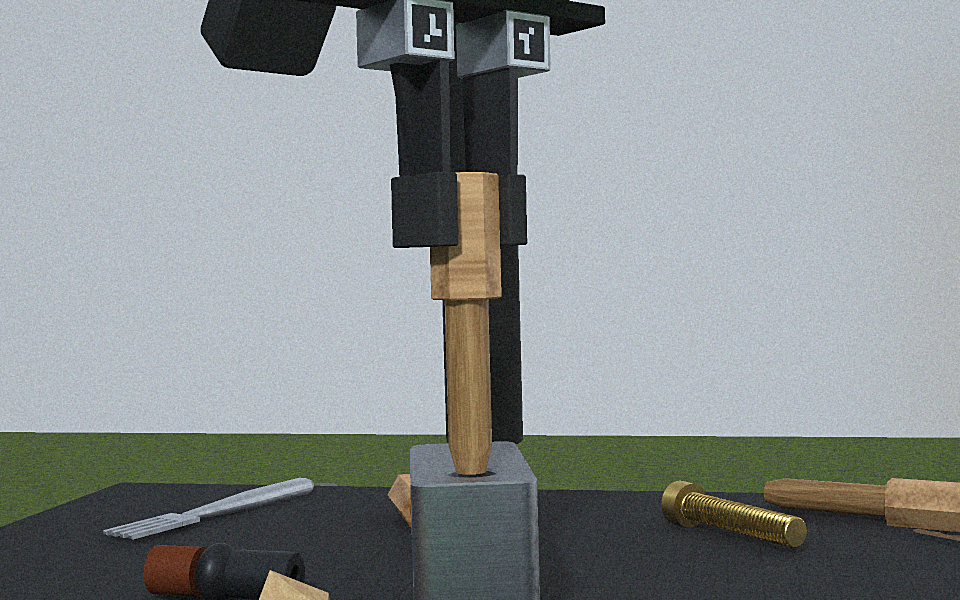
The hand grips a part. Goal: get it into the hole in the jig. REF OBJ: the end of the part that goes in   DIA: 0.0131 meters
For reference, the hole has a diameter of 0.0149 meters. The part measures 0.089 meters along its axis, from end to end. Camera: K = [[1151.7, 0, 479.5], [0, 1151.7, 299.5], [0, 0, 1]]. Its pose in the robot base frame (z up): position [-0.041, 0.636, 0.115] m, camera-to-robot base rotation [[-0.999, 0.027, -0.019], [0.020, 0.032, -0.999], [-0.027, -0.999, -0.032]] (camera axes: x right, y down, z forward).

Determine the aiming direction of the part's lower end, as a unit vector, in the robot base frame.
[0.00, 0.00, -1.00]
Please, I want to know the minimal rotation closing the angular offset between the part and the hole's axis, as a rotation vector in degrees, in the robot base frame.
[0, 0, 0]
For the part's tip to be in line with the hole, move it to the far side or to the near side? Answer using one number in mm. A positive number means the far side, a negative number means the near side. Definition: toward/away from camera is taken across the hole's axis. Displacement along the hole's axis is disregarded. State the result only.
-0.3
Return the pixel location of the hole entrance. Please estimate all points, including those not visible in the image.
[471, 472]
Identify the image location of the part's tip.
[471, 471]
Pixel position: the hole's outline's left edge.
[447, 473]
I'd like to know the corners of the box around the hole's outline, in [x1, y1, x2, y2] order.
[447, 468, 496, 477]
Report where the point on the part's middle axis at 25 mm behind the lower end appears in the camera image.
[468, 389]
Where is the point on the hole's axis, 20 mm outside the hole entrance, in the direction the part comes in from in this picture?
[470, 406]
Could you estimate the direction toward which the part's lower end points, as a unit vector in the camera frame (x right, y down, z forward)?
[0.03, 1.00, 0.03]
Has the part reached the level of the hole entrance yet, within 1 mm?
yes
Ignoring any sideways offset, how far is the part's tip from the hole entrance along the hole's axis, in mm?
0.1 mm
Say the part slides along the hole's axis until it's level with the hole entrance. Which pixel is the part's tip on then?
[471, 472]
